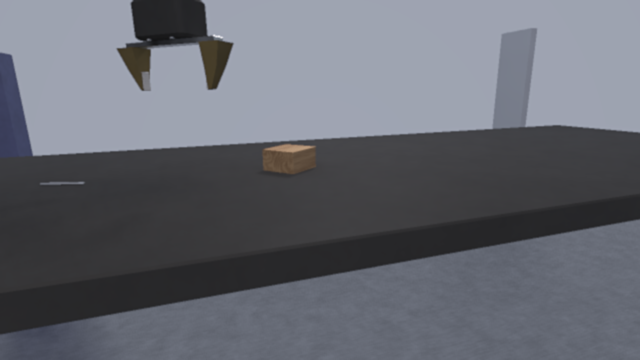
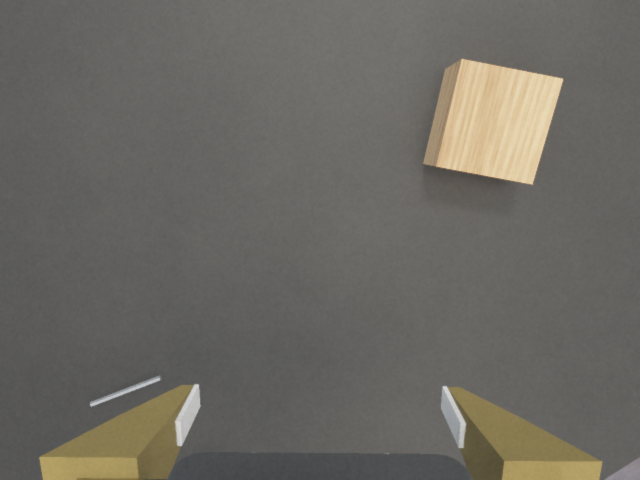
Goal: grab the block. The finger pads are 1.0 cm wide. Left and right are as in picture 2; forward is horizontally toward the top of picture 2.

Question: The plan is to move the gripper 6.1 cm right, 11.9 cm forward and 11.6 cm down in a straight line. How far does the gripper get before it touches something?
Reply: About 12.7 cm
